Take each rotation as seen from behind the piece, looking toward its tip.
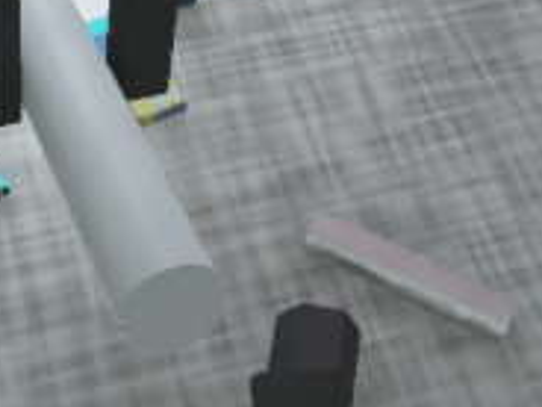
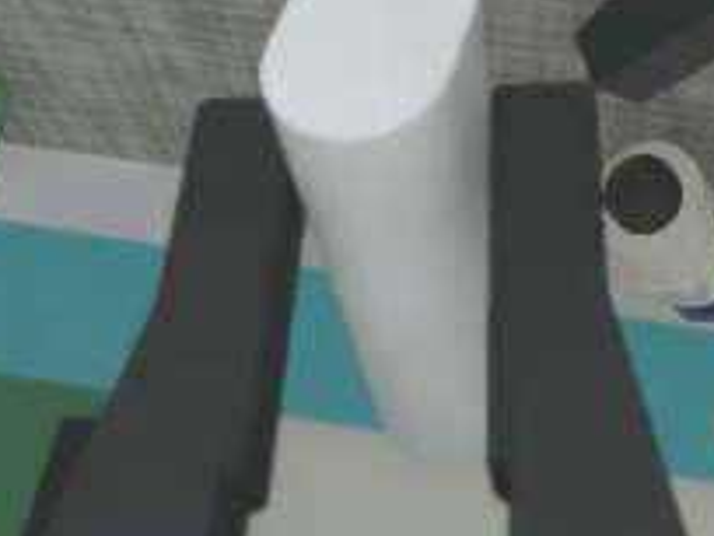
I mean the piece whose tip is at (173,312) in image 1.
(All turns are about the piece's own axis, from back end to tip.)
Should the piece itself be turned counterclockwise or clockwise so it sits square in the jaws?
counterclockwise
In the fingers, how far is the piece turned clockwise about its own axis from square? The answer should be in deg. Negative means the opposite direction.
14.8
